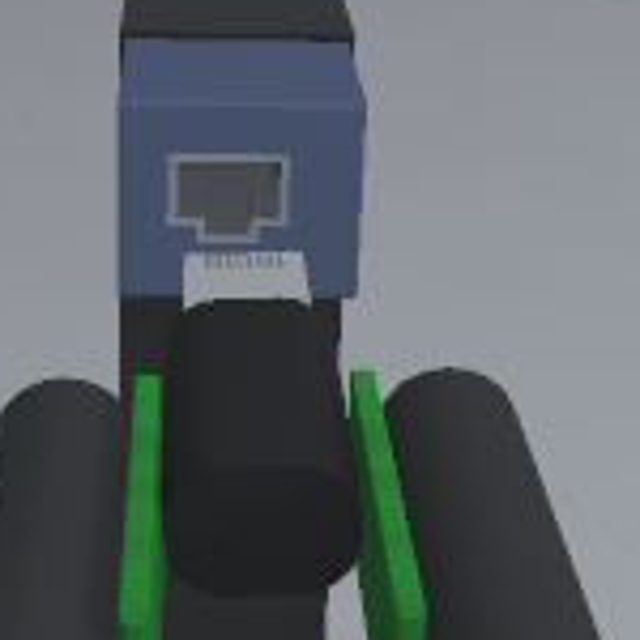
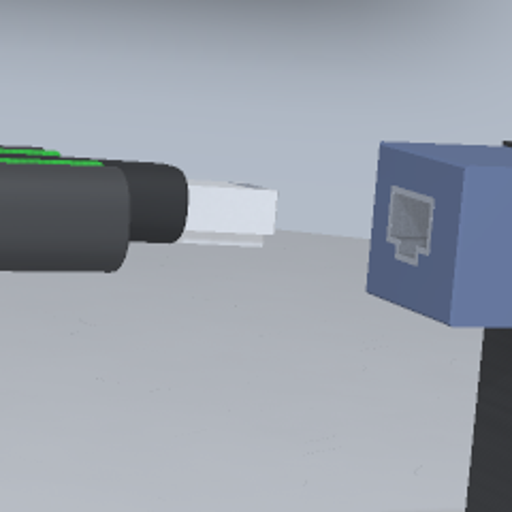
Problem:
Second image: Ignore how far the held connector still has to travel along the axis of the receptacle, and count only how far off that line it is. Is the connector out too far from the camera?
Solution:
No
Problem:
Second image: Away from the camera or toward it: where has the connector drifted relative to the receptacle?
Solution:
Toward it
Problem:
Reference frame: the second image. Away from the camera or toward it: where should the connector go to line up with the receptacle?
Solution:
Away from it
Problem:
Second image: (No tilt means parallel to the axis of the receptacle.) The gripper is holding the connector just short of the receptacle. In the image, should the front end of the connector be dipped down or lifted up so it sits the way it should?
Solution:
up
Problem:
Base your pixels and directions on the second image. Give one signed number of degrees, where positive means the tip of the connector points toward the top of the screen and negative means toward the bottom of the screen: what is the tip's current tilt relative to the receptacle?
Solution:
-2
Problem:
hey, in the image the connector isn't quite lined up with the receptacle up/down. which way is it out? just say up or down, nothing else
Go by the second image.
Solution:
up
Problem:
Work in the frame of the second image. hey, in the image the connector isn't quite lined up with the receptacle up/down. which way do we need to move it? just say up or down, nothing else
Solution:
down
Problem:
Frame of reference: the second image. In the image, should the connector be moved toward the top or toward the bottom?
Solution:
Bottom
